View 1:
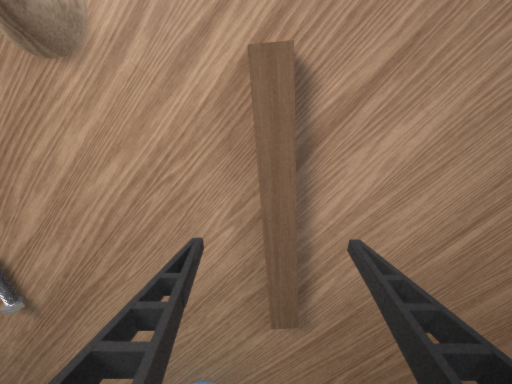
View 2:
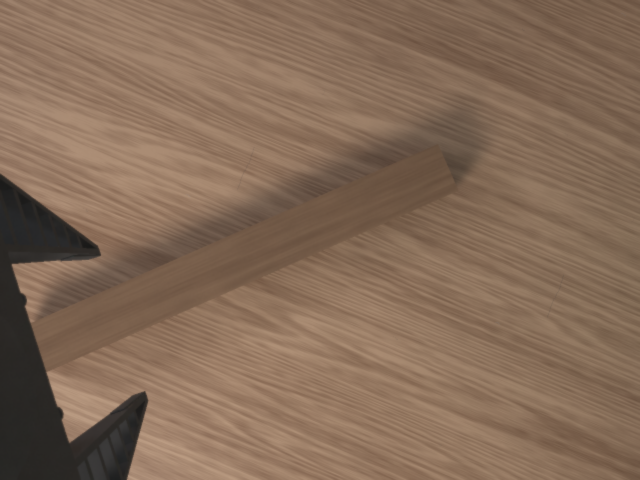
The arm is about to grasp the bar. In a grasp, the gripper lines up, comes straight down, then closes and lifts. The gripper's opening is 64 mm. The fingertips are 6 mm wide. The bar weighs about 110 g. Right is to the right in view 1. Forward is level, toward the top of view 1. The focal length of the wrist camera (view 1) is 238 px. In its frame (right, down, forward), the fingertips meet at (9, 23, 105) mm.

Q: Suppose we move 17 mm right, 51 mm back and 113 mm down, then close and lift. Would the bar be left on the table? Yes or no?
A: No

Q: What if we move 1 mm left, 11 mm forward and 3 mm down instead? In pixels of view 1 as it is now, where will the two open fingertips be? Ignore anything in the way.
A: (200, 219) and (346, 220)

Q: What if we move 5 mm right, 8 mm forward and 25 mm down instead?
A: (221, 202) and (343, 203)

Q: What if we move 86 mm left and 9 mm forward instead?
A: (0, 226) and (151, 227)

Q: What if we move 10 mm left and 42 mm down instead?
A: (201, 201) and (307, 202)
